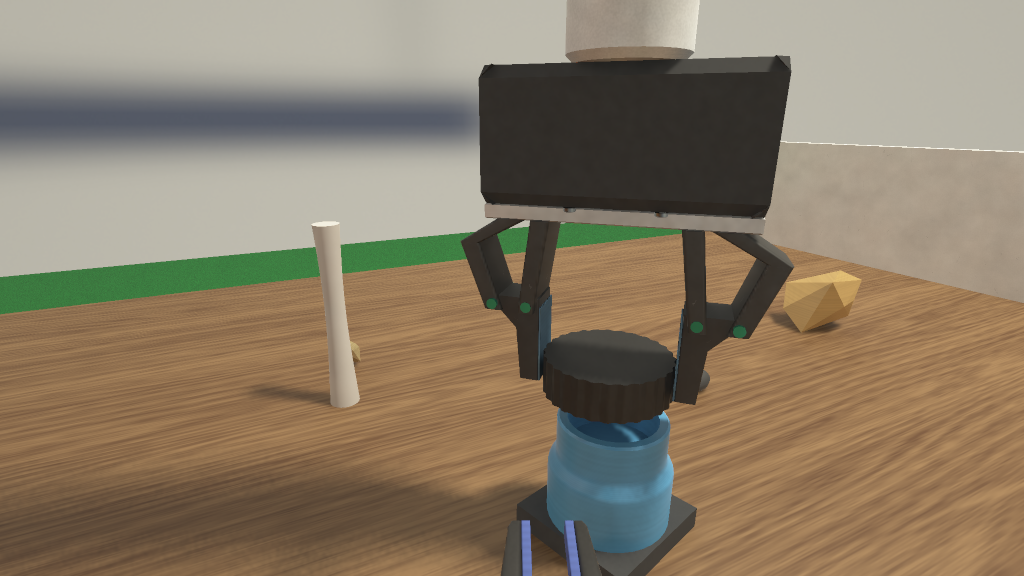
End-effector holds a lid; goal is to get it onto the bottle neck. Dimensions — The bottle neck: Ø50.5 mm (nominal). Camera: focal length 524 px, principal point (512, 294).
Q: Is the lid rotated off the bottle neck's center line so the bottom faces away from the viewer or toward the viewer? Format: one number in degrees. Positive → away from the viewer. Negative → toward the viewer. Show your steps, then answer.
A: If it were straight, the lid would be seen about 62° from end-on
It's seen about 62° from end-on
Its rear end leans 62 - 62 = 0°
Answer: 0

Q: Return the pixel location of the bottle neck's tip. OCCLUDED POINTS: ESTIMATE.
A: (612, 415)

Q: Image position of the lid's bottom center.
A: (606, 389)

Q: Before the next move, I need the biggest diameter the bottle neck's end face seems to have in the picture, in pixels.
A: 109 px

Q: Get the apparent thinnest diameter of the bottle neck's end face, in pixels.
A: 56 px

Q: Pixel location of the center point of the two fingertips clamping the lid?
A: (606, 380)

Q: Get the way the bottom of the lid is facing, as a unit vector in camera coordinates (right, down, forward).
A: [0.00, 0.95, 0.32]

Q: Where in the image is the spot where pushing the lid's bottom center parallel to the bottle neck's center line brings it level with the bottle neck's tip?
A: (604, 417)
